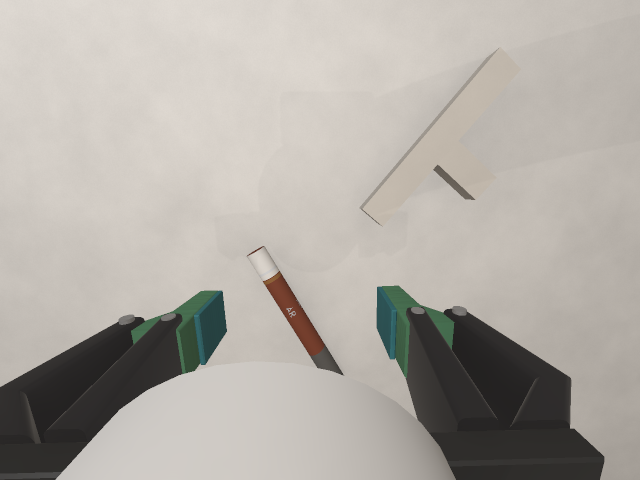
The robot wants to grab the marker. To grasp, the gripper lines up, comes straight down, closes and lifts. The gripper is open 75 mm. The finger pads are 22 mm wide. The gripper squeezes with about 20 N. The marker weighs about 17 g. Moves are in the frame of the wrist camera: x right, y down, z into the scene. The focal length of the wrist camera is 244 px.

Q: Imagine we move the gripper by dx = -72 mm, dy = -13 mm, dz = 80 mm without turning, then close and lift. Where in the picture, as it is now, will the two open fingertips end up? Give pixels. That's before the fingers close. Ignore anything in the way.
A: [175, 266] and [266, 264]

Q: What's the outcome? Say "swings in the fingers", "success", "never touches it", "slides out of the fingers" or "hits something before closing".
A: hits something before closing

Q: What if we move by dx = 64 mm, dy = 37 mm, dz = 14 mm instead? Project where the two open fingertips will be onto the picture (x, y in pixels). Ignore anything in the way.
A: [351, 370] and [486, 366]

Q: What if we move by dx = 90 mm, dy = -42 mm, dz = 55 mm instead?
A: [379, 231] and [483, 228]
